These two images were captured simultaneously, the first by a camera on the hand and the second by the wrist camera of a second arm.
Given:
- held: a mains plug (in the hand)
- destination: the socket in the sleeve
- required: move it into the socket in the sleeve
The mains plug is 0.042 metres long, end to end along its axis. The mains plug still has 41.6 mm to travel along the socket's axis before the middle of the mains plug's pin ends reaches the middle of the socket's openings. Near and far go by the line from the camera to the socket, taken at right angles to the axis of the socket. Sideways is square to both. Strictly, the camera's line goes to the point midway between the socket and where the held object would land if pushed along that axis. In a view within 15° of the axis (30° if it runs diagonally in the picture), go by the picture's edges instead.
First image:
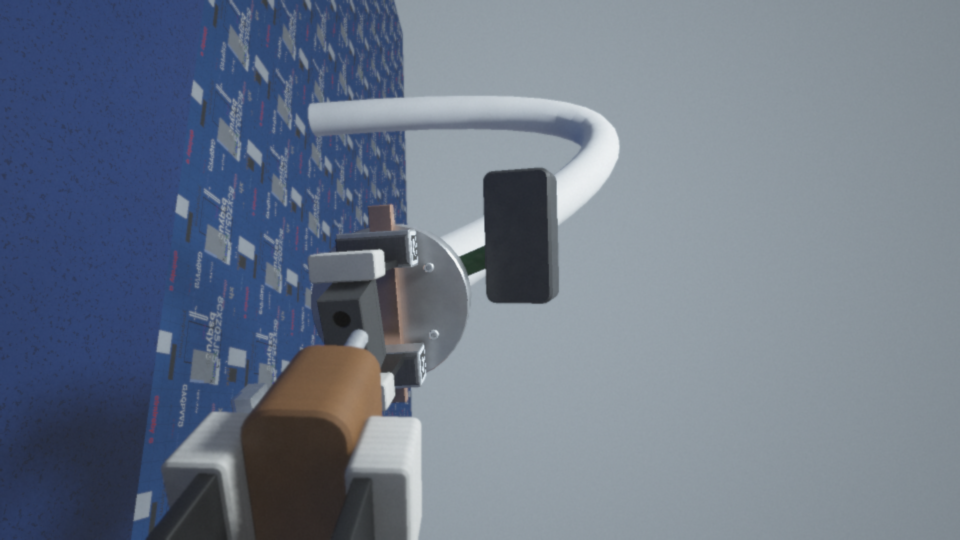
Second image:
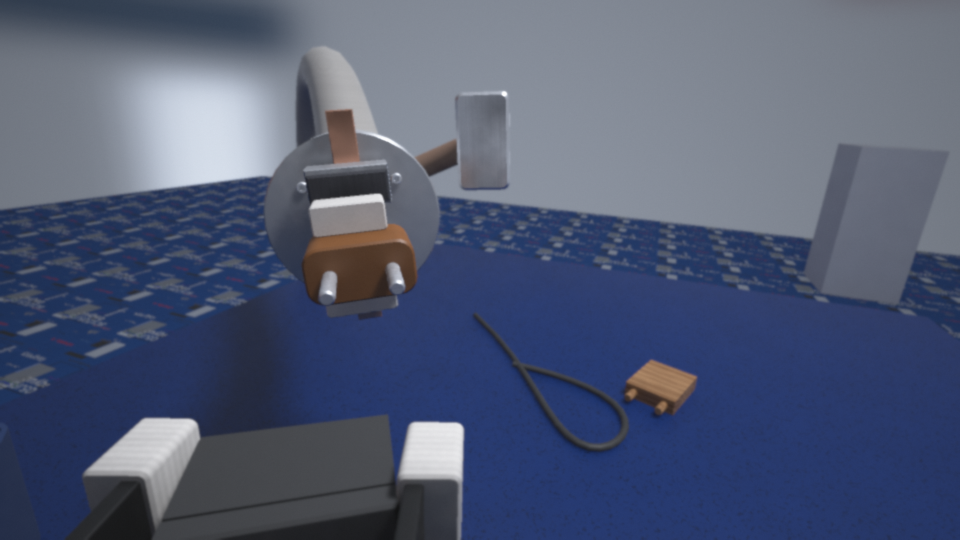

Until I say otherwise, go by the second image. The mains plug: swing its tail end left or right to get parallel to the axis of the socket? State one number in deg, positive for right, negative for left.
0

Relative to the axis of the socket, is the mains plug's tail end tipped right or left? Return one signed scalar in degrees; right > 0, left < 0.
0

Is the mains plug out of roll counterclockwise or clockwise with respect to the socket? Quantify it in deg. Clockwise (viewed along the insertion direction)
clockwise, 6°

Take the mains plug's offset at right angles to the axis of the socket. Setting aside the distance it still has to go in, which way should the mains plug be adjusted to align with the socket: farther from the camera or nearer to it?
Farther

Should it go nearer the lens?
No

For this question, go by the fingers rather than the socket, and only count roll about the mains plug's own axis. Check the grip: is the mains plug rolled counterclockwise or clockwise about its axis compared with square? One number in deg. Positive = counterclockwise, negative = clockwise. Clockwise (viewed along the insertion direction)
0
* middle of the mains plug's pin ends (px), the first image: (361, 370)
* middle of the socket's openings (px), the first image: (345, 344)
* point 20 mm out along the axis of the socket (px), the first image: (327, 375)
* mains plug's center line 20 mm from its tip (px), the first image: (338, 418)
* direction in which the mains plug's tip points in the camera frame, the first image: [0.00, -0.31, 0.95]
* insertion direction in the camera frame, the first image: [0.00, -0.31, 0.95]
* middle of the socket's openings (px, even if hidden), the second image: (301, 456)
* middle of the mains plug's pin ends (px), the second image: (362, 293)
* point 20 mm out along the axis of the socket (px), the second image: (310, 400)
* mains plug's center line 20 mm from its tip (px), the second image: (361, 271)
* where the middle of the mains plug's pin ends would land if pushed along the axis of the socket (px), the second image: (366, 368)
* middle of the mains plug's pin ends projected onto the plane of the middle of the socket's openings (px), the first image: (392, 306)
